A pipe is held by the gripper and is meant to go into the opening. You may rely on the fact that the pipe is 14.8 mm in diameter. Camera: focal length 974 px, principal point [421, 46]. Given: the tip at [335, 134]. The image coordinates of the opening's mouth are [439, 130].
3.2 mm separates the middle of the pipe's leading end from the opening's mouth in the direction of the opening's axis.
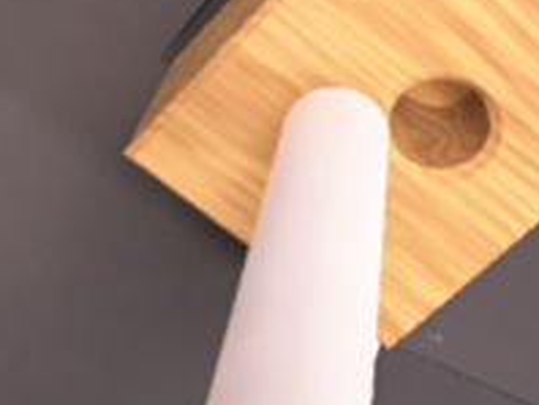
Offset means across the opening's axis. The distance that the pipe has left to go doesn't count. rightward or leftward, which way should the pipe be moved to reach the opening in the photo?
rightward

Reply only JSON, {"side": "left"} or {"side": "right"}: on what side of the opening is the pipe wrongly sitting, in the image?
{"side": "left"}

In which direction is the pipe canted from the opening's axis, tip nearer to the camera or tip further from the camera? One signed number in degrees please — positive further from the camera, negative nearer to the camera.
0

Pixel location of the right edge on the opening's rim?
[491, 133]

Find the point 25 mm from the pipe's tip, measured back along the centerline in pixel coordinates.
[318, 237]

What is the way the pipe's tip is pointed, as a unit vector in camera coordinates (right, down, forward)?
[0.00, -0.40, 0.92]

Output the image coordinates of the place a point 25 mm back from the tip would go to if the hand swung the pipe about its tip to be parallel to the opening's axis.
[318, 237]

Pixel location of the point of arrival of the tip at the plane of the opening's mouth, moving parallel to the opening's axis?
[337, 123]
